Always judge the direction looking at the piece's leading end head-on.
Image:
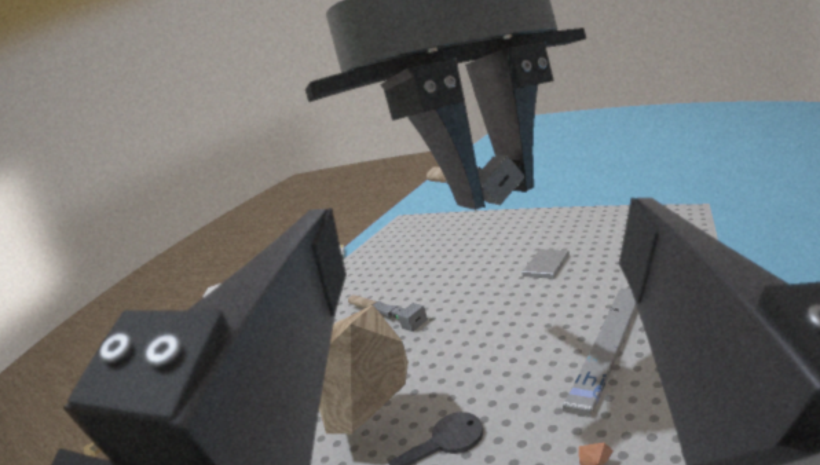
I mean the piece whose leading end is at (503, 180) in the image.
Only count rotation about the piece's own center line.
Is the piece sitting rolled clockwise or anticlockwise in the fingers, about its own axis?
Anticlockwise

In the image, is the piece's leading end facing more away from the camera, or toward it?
Toward

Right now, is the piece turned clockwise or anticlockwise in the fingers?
Anticlockwise
